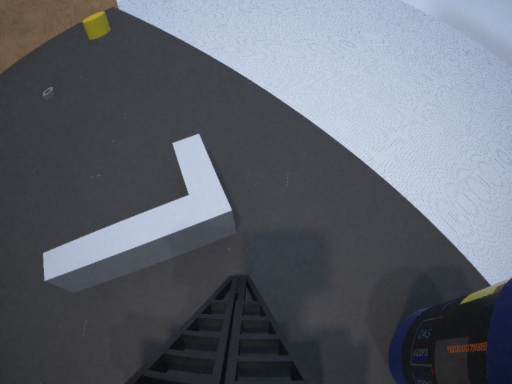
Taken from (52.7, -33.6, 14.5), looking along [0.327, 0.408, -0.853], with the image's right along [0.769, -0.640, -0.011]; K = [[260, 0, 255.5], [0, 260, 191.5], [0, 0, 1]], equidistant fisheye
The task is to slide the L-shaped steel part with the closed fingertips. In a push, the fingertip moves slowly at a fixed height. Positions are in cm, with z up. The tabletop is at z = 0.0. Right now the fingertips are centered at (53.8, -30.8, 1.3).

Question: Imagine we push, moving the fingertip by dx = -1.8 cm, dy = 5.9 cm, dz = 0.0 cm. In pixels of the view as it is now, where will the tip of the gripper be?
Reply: (155, 219)

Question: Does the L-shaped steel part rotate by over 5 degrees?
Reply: Yes.

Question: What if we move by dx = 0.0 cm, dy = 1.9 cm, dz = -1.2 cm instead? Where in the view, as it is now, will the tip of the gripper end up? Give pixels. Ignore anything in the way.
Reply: (221, 258)

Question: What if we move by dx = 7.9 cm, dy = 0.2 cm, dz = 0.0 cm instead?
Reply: (339, 191)

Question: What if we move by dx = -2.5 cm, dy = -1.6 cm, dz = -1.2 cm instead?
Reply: (223, 333)

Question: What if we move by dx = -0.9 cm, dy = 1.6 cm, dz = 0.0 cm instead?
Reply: (207, 266)
